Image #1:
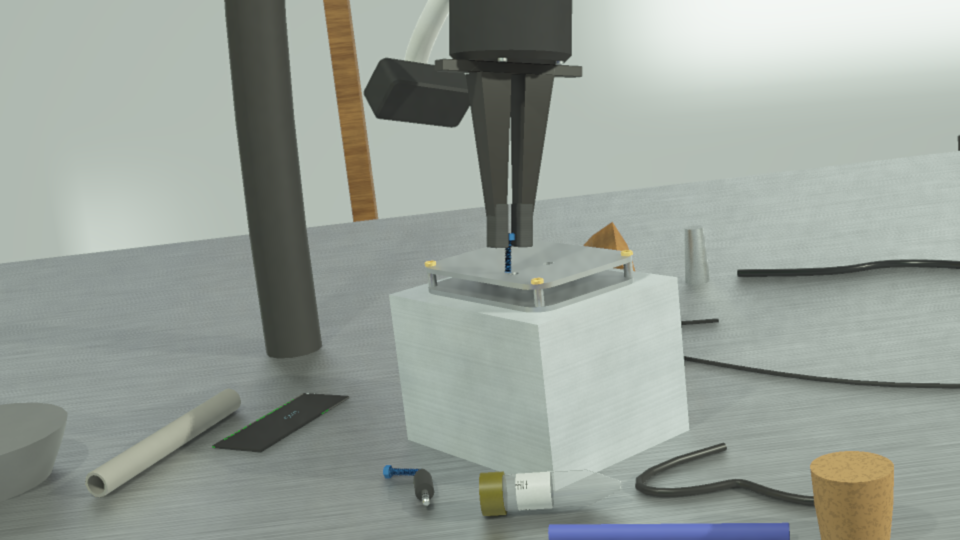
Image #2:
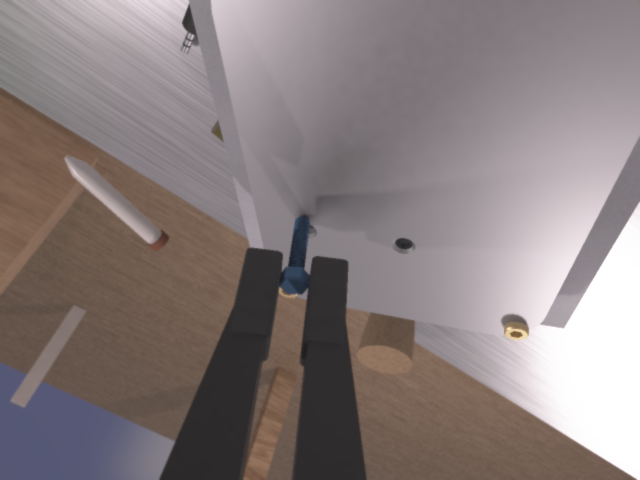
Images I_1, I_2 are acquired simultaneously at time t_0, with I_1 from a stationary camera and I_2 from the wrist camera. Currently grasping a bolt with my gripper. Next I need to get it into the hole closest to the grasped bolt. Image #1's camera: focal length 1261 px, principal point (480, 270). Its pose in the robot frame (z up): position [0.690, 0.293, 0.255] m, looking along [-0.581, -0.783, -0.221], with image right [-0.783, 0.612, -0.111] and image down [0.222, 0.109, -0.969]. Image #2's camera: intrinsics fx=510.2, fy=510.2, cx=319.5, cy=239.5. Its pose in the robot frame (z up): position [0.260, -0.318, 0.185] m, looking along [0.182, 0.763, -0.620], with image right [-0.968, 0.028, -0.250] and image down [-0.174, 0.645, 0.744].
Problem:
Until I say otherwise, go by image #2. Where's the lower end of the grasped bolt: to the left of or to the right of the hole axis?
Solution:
Left
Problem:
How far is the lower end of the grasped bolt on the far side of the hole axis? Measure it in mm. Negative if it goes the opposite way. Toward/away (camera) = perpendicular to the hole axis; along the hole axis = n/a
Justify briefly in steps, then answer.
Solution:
Image #2: tip at (302, 221), hole at (305, 230)
Image #1: tip at (508, 272), hole at (513, 273)
Let g be the gap along the axis, d the offset away from image #2's camera, and s the offset to the right in image #2
s ≈ -1.6 mm
In image #2 it looks -1.8 mm out along the axis: 0.78 g + 0.63 d = -1.8
In image #1 it looks 1.1 mm out along the axis: 0.97 g - 0.21 d + 0.08 s = 1.1
Solving: g = 0.5 mm, d = -3.5 mm
So: -3.5
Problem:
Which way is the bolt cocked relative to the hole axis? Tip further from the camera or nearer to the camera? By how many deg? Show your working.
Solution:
Tip at (302, 221)
20 mm back along its center line: (293, 284)
If it were straight, that would be at (278, 285)
The difference has a component of 4.4 px nearer to the camera
At about 2.37 px/mm, that's 4.4 / 2.37 = 1.9 mm
Its rear end leans asin(1.9 / 20) = 5° that way, so its tip points further from the camera
So: 5° further
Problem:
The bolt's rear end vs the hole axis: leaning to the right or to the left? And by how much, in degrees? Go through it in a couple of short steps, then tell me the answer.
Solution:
Tip at (302, 221)
20 mm back along its center line: (293, 284)
If it were straight, that would be at (278, 285)
The difference has a component of 14.0 px to the right
At about 4.42 px/mm, that's 14.0 / 4.42 = 3.2 mm
Its rear end leans asin(3.2 / 20) = 9° that way, so its tip points to the left
So: 9° right
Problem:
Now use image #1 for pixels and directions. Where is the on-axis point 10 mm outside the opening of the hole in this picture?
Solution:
(511, 255)
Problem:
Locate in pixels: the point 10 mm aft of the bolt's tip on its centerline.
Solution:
(508, 253)
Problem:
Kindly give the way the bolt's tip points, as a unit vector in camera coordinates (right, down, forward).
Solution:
[0.00, 1.00, 0.08]
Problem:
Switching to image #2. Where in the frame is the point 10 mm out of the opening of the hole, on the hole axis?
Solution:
(294, 260)
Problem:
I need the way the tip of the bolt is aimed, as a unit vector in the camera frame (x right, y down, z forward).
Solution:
[0.07, -0.73, 0.68]
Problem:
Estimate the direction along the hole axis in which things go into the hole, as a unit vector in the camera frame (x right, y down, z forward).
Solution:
[0.25, -0.74, 0.62]
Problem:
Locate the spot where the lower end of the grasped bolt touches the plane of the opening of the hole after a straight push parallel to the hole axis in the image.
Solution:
(303, 220)
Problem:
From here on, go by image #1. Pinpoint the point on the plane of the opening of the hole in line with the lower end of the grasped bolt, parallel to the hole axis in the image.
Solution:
(508, 273)
